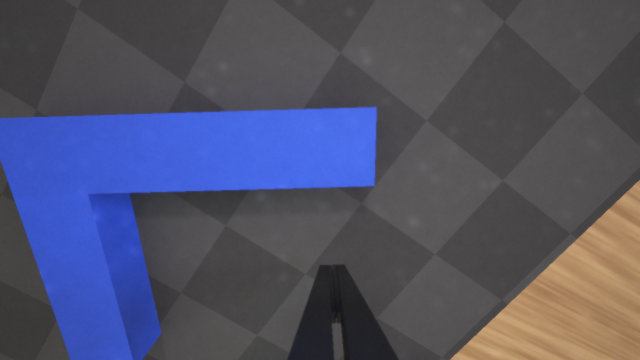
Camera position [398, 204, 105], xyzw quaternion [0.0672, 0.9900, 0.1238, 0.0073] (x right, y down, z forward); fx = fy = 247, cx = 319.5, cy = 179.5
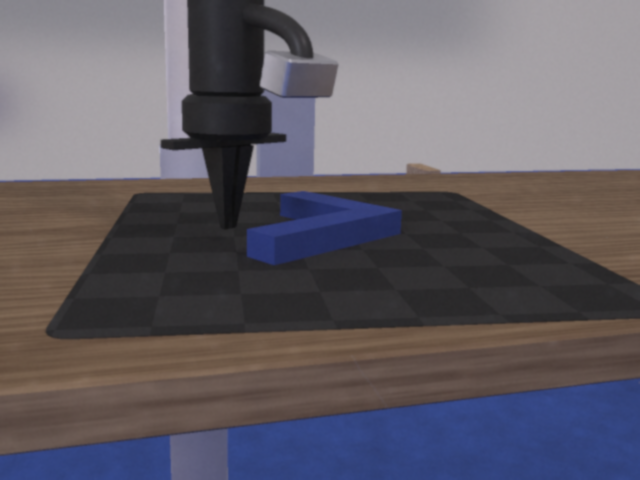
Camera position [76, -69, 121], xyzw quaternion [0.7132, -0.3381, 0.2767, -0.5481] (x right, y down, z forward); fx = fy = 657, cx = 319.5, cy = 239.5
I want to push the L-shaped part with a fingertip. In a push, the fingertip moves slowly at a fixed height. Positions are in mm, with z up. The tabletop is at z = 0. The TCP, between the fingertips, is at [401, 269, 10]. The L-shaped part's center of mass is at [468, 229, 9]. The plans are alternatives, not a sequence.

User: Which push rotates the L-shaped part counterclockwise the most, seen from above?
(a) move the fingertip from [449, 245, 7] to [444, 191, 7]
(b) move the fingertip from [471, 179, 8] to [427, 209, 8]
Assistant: (a)
